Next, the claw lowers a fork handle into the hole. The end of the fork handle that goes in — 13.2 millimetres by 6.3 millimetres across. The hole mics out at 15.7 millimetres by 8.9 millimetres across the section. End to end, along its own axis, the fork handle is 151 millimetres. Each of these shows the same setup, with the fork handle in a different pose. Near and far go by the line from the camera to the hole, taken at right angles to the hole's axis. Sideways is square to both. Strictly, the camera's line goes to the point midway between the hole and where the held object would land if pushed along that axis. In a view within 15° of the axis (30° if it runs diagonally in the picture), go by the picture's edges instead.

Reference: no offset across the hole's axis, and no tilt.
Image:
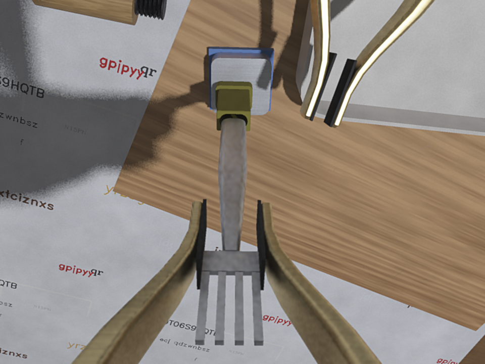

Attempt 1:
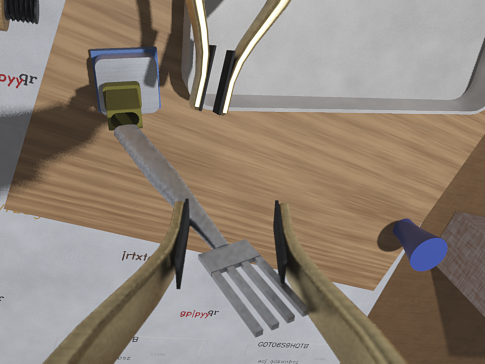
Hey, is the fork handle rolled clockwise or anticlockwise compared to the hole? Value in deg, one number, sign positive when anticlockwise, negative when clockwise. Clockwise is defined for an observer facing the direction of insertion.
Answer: 0
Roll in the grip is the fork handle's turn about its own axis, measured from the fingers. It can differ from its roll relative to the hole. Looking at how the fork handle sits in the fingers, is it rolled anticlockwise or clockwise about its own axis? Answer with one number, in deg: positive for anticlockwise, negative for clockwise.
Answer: 0
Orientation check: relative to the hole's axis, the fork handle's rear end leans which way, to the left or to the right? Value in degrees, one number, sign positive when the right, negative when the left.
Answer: +15
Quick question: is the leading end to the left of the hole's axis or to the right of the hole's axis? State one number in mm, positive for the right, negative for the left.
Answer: -1.1
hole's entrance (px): [125, 119]
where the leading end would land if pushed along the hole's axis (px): [122, 117]
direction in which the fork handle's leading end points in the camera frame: [-0.49, -0.45, 0.74]

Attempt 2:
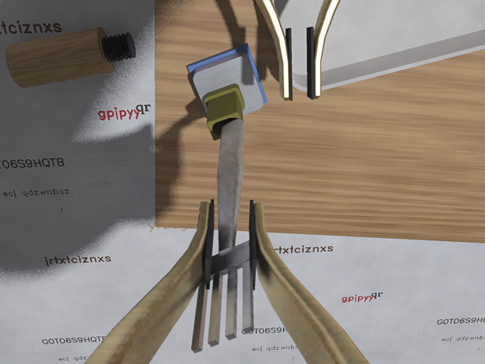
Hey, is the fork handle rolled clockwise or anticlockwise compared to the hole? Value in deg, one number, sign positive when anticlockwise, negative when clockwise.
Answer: +9
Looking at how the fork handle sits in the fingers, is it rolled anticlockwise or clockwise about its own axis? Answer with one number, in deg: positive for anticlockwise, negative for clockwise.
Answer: +30
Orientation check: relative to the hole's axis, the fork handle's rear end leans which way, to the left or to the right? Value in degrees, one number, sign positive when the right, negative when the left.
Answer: -3
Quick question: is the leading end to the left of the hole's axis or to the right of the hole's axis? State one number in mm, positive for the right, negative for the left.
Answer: +4.1
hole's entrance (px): [225, 126]
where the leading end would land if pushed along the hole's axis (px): [232, 123]
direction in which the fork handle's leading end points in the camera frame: [0.00, -0.49, 0.87]

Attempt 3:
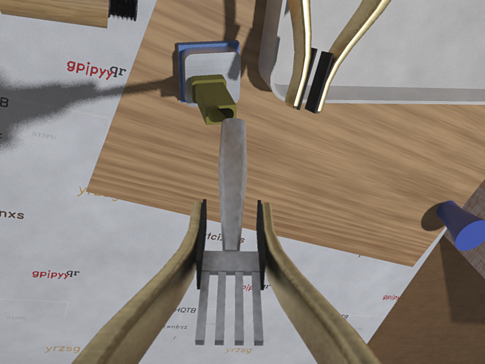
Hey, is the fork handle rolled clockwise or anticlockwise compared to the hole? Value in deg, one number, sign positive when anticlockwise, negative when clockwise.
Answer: 0
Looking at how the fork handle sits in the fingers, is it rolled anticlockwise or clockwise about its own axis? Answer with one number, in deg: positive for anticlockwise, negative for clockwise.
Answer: 0
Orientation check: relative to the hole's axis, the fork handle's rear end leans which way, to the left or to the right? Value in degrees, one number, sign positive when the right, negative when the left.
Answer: -11
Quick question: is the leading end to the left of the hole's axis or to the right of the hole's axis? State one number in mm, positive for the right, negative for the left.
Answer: +4.7
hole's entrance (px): [221, 115]
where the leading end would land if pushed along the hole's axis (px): [225, 105]
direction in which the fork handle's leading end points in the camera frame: [-0.01, -0.51, 0.86]
